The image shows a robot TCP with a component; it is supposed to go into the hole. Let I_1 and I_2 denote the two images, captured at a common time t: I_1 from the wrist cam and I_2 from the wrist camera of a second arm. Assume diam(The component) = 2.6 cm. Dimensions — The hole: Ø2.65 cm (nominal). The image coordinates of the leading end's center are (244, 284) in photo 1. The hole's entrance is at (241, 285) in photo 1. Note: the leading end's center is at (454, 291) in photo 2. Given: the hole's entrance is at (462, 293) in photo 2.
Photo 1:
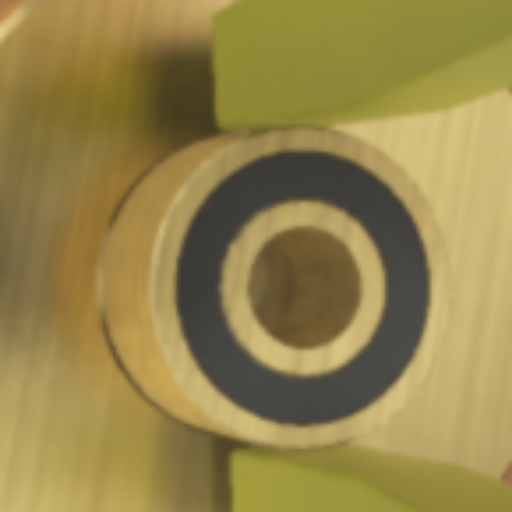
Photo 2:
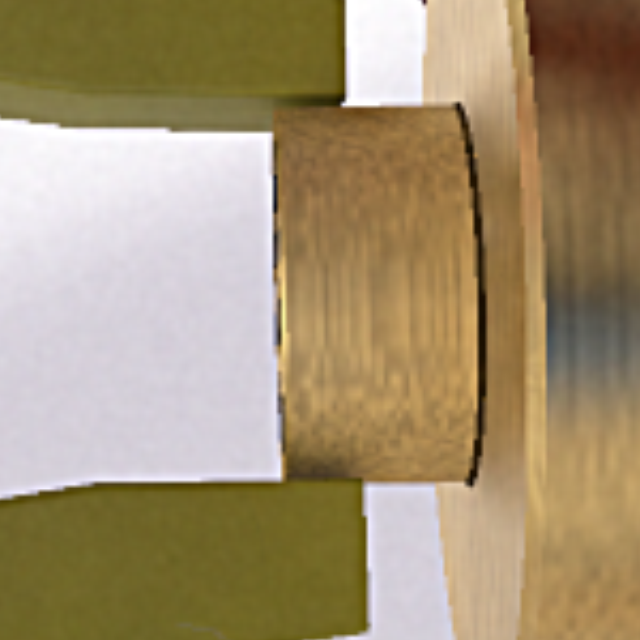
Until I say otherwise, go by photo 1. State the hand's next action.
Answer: It's lined up and straight, so guide it straight in.
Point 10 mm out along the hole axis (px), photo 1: (290, 287)
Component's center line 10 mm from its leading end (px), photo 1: (293, 287)
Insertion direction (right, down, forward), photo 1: [-0.22, 0.04, 0.97]
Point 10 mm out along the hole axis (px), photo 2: (317, 296)
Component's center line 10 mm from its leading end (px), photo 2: (309, 295)
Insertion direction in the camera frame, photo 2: [1.00, -0.02, 0.01]
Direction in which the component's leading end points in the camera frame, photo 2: [1.00, -0.03, 0.01]
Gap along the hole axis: 0.5 mm
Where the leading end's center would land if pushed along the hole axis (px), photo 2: (462, 291)
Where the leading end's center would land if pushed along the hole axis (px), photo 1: (242, 284)
